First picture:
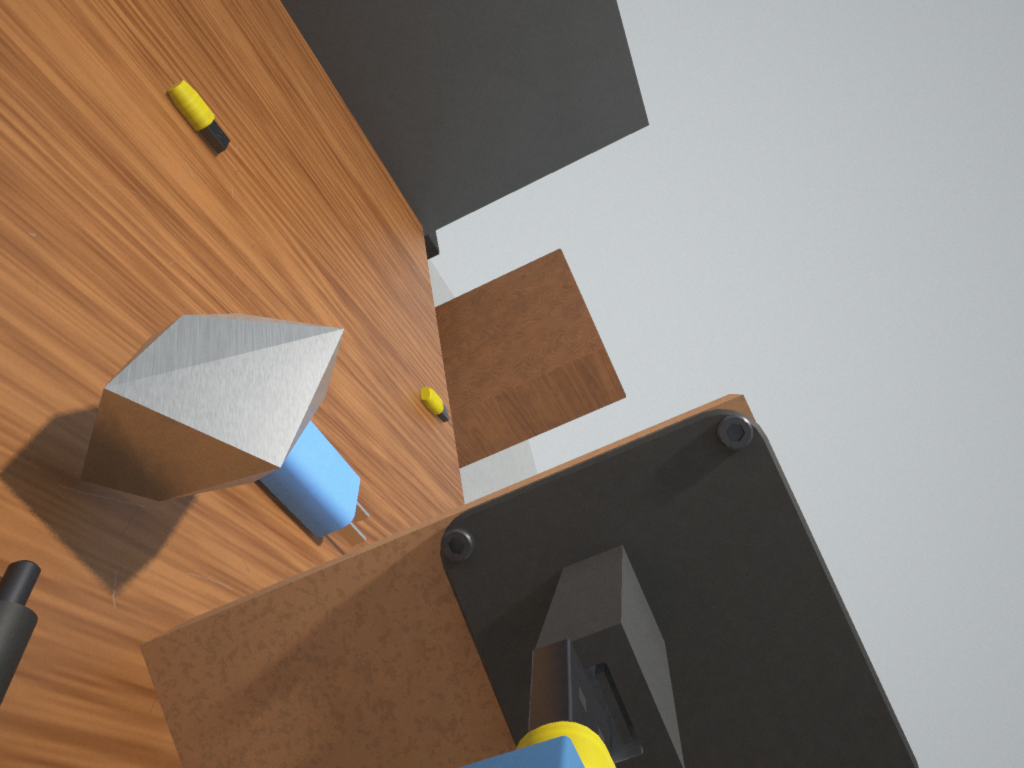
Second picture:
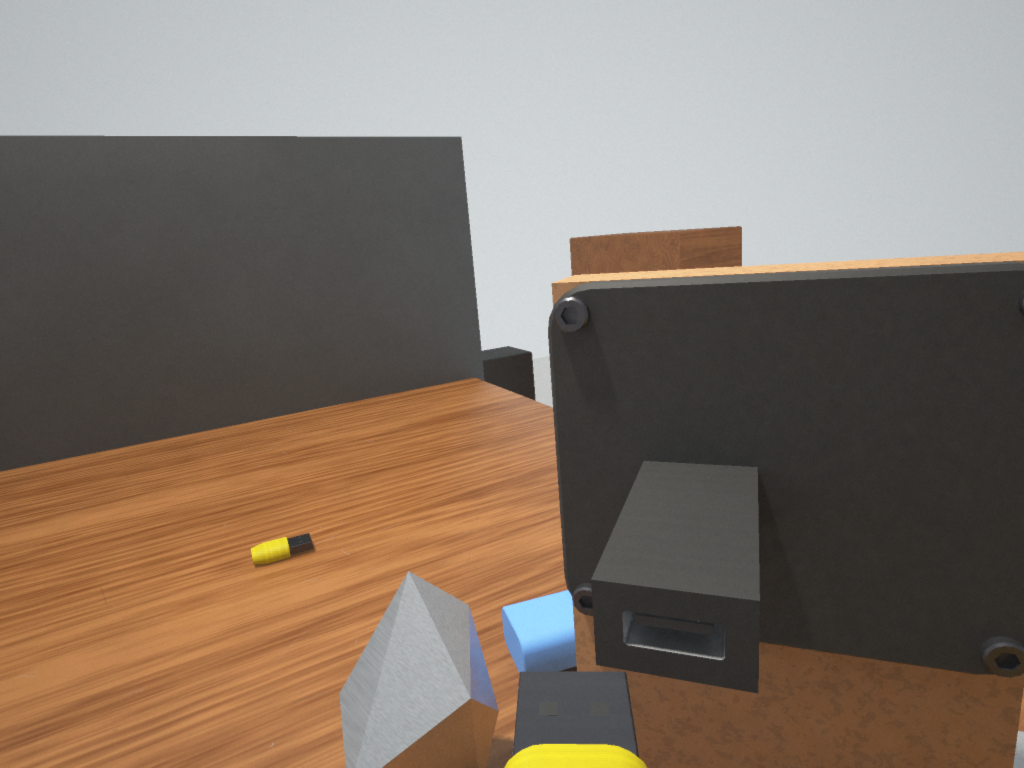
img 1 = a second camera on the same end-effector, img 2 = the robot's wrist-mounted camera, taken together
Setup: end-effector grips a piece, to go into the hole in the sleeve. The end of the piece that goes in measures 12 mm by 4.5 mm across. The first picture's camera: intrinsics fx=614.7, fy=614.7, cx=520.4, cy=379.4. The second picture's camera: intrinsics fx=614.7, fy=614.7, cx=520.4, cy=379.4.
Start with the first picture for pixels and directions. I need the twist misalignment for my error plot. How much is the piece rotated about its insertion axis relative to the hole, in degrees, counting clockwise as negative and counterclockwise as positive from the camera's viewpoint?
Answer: -2°
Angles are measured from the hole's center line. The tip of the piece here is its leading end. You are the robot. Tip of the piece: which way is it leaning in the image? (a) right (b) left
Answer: b
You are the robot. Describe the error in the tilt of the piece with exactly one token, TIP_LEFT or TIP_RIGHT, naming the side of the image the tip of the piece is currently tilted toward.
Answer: TIP_LEFT
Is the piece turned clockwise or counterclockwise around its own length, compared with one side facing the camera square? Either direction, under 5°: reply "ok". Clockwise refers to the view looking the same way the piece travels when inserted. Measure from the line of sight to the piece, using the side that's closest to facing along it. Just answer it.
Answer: counterclockwise
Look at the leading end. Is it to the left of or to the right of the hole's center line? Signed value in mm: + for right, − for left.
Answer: -4.7
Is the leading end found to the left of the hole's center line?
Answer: yes
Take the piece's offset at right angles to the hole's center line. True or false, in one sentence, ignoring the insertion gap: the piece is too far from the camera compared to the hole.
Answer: False, it is not too far from the camera.
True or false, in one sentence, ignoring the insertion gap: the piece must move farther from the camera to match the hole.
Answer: True, it must move farther from the camera.
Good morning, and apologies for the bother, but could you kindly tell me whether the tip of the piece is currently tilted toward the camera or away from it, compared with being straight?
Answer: Toward
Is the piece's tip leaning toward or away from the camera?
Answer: It's leaning toward the camera.
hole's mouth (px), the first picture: (607, 713)
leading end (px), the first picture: (570, 685)
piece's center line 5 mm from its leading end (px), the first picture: (571, 719)
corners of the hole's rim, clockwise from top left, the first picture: (570, 673), (605, 661), (644, 753), (608, 765)
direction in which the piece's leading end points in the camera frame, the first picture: [0.06, -0.25, 0.97]
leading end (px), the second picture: (573, 686)
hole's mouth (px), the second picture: (672, 635)
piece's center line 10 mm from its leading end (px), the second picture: (575, 761)
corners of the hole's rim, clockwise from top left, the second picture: (622, 610), (724, 625), (725, 660), (623, 644)
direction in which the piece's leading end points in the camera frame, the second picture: [0.06, -0.25, 0.97]
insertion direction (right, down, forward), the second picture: [0.34, -0.25, 0.91]
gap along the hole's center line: 12.0 mm
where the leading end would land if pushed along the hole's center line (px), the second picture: (597, 623)
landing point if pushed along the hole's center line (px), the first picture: (578, 643)
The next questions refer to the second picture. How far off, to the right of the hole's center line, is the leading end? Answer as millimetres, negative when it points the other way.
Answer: -9.3
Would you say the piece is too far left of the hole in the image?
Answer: Yes
